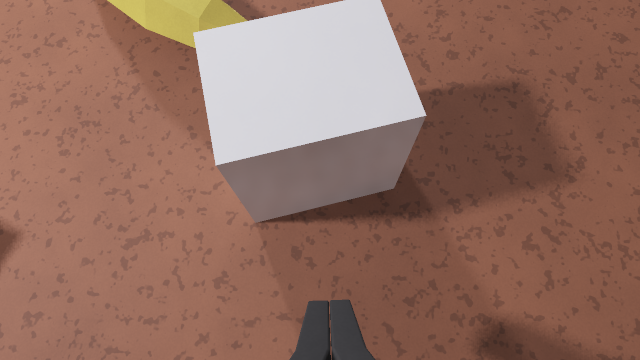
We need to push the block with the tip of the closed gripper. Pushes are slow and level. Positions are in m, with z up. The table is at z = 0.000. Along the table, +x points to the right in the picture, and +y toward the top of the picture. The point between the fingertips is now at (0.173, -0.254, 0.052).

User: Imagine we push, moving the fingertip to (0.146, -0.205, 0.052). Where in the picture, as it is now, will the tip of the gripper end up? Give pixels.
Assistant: (239, 148)

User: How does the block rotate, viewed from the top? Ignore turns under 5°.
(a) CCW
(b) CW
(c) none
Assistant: b

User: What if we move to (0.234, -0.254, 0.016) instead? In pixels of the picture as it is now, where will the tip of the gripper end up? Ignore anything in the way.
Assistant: (510, 323)

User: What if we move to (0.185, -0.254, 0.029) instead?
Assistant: (367, 323)

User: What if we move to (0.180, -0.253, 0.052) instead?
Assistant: (357, 318)

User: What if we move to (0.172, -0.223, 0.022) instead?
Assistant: (325, 230)
